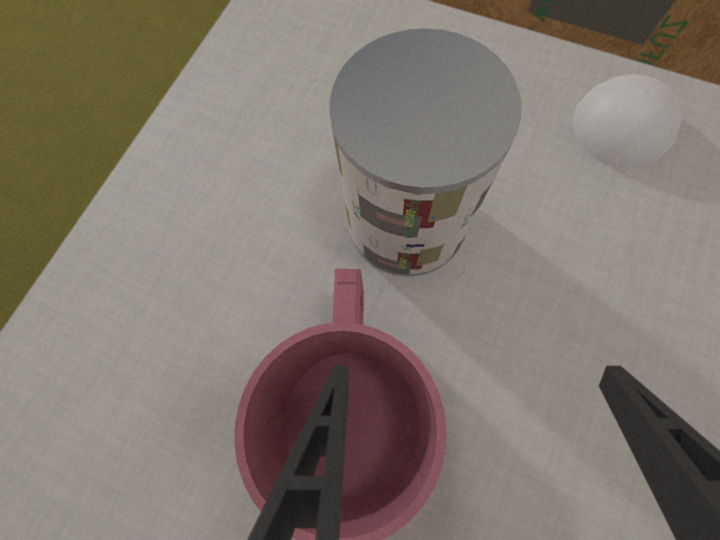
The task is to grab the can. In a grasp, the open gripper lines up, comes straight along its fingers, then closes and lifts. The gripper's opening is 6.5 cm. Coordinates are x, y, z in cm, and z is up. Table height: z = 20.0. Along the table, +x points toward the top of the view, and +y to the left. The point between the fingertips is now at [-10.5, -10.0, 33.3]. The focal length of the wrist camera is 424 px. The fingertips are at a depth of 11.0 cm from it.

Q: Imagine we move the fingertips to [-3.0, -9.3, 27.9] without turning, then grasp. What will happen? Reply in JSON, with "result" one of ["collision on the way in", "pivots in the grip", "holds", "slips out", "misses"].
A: {"result": "slips out"}

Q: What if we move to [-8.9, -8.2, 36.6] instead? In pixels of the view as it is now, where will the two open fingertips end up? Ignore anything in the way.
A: [248, 282] and [574, 279]

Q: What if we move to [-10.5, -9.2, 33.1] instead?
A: [317, 375] and [564, 376]
